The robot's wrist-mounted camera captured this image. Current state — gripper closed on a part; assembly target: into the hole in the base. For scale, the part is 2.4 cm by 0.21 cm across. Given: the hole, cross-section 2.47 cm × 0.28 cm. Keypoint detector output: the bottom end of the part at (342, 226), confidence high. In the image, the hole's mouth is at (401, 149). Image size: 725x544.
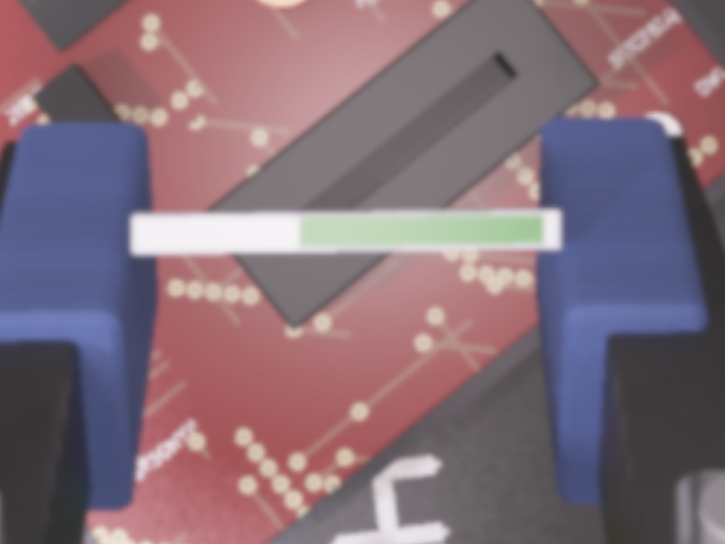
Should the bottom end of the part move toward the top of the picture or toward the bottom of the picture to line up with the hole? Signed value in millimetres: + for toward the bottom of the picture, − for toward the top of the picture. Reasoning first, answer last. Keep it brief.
Leading end at (342, 226), hole at (401, 149)
Gap along the axis ≈ 43.9 mm
Pushed straight in, it lands at (349, 212)
Its miss has a component of 62.9 px toward the bottom of the picture
Scale that way ≈ 11.27 px/mm
Offset = 62.9 / 11.27 = 5.6 mm
=> -5.6

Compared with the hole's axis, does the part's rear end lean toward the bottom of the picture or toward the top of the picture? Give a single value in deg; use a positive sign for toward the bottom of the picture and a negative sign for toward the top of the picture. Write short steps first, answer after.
Leading end at (342, 226)
30 mm back along its center line: (347, 231)
If it were straight, that would be at (334, 241)
The difference has a component of 9.7 px toward the top of the picture
At about 17.64 px/mm, that's 9.7 / 17.64 = 0.5 mm
Its rear end leans asin(0.5 / 30) = 1° that way, so its leading end points toward the bottom of the picture
=> -1

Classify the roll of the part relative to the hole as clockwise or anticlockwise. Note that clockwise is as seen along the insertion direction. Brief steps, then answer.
Across its leading end, its midline runs from (169, 228) to (513, 224)
Matched to the hole, that would run from (207, 335) to (475, 118)
So it's rolled about 38° clockwise
=> clockwise

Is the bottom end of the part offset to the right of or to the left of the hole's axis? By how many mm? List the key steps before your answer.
Leading end at (342, 226), hole at (401, 149)
Gap along the axis ≈ 43.9 mm
Pushed straight in, it lands at (349, 212)
Its miss has a component of 51.9 px to the left
Scale that way ≈ 11.24 px/mm
Offset = 51.9 / 11.24 = 4.6 mm
=> left, 4.6 mm

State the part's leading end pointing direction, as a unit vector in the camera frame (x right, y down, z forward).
[-0.05, 0.08, 1.00]

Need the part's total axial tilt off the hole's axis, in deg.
2 deg
